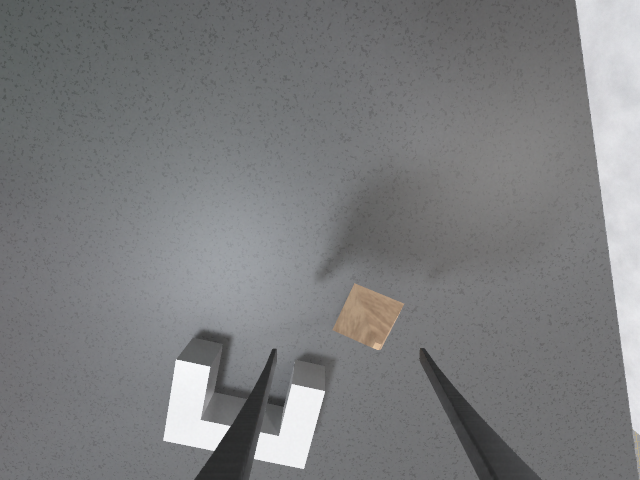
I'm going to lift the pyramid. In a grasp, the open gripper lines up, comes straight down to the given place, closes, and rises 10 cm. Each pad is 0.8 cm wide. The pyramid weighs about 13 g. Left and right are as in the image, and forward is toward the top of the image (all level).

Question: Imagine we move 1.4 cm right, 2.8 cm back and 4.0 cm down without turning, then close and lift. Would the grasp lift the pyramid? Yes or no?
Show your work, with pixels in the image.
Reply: Open fingertips: (307, 359) and (420, 359)
Their height above the table: 2.7 cm
Way in: clear.
Between the pads: nothing. They close 0.3 cm to the side of it.
Answer: No
